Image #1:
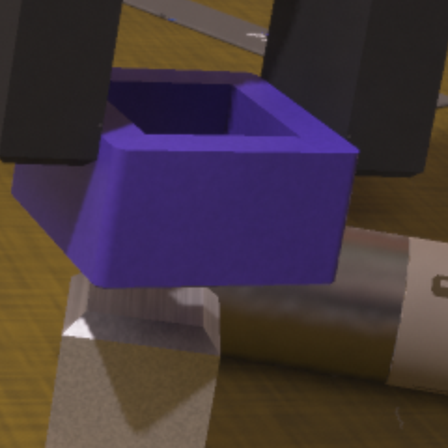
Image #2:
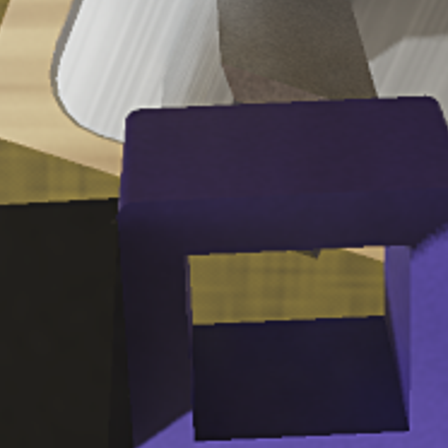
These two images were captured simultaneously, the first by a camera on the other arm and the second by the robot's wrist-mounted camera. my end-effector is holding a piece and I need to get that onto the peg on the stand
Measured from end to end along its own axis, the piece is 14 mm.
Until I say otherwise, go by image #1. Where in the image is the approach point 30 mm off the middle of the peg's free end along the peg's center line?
(192, 13)
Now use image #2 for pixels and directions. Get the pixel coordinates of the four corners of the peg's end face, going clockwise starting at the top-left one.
(234, 99), (357, 140), (307, 248), (186, 209)
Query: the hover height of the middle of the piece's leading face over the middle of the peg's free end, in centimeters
0.7
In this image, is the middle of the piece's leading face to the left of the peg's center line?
No
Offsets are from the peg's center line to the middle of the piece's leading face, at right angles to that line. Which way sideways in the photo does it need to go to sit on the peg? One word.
left
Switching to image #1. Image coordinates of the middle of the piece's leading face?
(169, 238)
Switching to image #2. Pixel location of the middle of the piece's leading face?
(286, 237)
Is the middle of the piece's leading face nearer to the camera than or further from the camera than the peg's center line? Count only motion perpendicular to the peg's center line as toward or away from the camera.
Further
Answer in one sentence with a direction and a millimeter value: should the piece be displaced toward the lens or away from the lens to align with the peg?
It should be displaced 2 mm toward the lens.
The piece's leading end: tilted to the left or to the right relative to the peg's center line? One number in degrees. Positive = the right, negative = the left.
0
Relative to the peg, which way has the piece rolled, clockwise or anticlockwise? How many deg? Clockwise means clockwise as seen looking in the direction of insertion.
23° anticlockwise
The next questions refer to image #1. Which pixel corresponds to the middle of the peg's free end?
(146, 297)
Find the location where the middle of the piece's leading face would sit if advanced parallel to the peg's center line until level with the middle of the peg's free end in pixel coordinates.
(159, 303)
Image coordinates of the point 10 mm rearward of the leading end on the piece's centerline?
(185, 143)
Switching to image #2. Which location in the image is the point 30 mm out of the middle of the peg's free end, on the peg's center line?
(299, 417)
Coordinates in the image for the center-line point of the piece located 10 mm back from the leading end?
(295, 313)
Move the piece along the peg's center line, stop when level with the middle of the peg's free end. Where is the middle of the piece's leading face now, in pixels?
(280, 190)
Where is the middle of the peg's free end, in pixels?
(271, 175)
